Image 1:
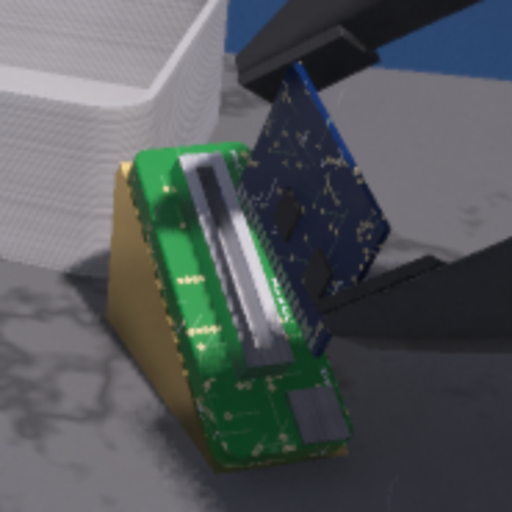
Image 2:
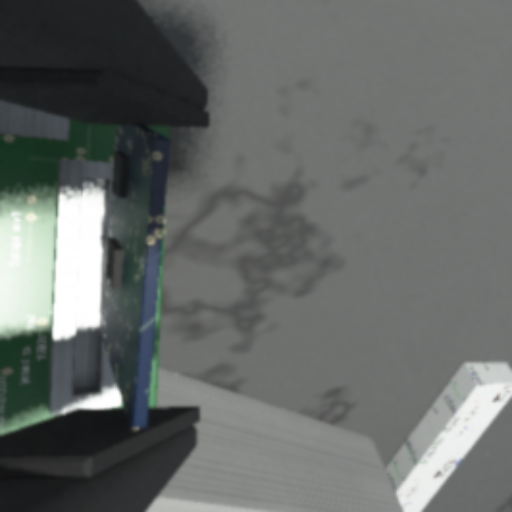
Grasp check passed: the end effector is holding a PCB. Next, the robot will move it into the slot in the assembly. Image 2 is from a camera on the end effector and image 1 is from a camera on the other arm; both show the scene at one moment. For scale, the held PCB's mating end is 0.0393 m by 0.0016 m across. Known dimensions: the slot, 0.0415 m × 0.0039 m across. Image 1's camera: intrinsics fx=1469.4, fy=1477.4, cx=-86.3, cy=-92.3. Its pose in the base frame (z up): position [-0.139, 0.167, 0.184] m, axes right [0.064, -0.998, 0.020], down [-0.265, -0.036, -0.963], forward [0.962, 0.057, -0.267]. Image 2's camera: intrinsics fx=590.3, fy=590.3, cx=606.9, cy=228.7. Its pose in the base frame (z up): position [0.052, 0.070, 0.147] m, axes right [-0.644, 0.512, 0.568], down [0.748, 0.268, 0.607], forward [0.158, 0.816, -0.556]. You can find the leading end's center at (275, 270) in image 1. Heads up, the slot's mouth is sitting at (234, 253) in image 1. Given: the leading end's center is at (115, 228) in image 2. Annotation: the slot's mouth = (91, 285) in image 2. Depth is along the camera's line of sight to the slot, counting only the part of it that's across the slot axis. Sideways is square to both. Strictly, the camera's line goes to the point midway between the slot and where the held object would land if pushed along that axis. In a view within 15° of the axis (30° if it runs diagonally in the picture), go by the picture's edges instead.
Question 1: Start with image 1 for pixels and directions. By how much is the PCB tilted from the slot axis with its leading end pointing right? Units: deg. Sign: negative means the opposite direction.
7
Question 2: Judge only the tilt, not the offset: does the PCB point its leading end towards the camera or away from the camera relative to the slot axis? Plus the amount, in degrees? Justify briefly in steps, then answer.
Leading end at (275, 270)
30 mm back along its center line: (324, 170)
If it were straight, that would be at (332, 196)
The difference has a component of 17.4 px away from the camera
At about 4.37 px/mm, that's 17.4 / 4.37 = 4.0 mm
Its back end leans asin(4.0 / 30) = 8° that way, so its leading end points towards the camera
=> Towards, 8°
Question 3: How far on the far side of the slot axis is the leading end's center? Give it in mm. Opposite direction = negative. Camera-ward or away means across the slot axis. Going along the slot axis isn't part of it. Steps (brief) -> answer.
Leading end at (275, 270), slot at (234, 253)
Gap along the axis ≈ 16.7 mm
Pushed straight in, it lands at (247, 306)
Its miss has a component of 33.4 px towards the camera
Scale that way ≈ 4.08 px/mm
Offset = 33.4 / 4.08 = 8.2 mm
=> -8.2
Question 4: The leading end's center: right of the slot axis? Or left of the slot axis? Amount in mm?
Right, 8.3 mm
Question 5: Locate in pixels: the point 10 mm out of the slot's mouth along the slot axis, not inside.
(250, 231)
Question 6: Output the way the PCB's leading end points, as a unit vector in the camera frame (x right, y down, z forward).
[-0.14, 0.76, 0.63]
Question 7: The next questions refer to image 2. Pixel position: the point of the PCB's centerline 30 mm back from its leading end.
(140, 273)
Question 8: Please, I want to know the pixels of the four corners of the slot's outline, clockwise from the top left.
(83, 176), (109, 178), (100, 392), (73, 395)
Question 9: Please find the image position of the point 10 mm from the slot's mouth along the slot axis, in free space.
(99, 291)
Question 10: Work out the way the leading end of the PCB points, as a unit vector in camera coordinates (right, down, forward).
[-0.69, -0.21, 0.69]
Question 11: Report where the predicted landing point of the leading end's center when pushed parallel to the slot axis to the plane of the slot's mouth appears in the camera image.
(101, 225)
